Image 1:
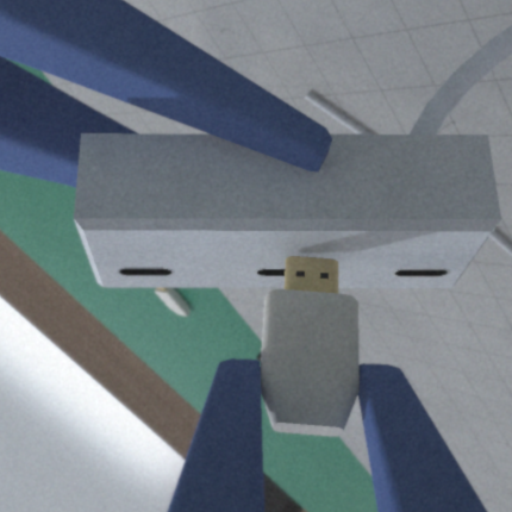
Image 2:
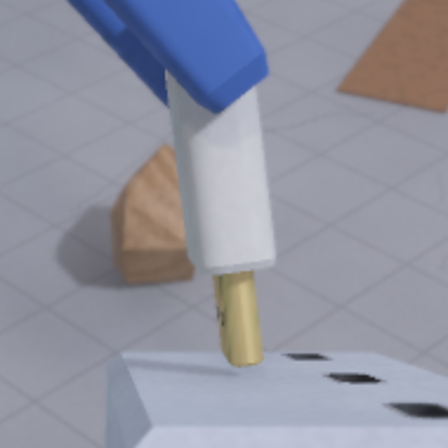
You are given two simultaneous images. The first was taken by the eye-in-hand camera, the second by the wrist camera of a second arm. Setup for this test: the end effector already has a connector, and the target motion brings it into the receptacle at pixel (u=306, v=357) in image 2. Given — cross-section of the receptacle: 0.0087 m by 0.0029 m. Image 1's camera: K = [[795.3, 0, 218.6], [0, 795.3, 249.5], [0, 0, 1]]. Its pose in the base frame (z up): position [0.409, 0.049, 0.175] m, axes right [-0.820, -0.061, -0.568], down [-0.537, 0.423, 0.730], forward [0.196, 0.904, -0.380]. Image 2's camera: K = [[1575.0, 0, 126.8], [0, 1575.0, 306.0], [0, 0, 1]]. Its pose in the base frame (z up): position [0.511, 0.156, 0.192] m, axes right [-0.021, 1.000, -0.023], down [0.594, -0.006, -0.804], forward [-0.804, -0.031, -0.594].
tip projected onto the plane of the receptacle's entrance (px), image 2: (242, 374)
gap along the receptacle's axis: 1.2 mm
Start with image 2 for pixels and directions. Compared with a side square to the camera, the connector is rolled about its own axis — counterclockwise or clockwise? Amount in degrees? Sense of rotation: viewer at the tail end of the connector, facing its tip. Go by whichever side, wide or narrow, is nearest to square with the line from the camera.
counterclockwise, 5°
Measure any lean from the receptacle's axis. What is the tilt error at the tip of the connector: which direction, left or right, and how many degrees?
Right, 7°
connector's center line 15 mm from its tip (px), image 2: (217, 153)
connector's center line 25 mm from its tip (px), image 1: (308, 412)
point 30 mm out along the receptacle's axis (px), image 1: (441, 457)
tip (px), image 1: (311, 260)
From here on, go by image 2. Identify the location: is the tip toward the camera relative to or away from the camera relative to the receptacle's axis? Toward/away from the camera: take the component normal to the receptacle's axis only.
toward
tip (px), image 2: (242, 358)
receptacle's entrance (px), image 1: (421, 272)
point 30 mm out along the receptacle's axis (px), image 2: (308, 2)
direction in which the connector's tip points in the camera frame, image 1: [0.08, -0.84, 0.53]
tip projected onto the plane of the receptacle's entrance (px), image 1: (311, 253)
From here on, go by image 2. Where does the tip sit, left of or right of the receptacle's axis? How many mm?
left, 5.0 mm
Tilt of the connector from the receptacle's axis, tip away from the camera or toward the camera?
away
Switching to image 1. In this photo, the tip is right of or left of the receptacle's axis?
left
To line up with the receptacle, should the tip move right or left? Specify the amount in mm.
right, 17.0 mm
